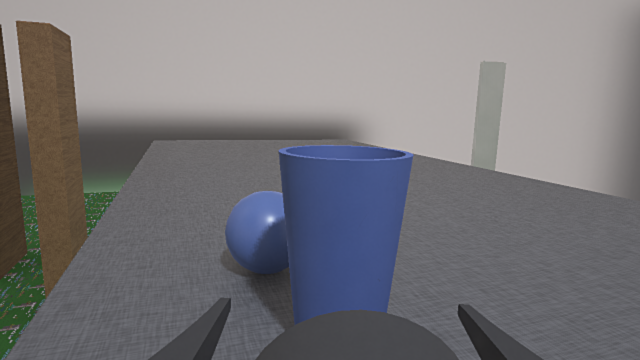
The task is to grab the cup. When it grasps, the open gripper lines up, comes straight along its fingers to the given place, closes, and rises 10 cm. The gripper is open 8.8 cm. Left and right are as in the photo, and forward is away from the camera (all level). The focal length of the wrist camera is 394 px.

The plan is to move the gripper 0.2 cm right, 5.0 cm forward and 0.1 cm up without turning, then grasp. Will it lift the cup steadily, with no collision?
Yes.

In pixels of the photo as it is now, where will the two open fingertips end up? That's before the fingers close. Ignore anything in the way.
(256, 254) and (428, 259)

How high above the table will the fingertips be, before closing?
5.1 cm
